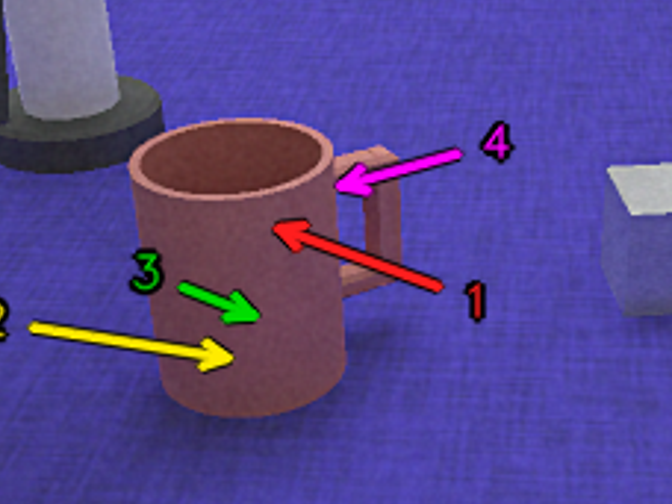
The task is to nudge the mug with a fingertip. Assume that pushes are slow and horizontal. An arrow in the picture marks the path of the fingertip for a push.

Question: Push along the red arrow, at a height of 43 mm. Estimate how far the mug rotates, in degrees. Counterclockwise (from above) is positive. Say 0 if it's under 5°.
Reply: 40
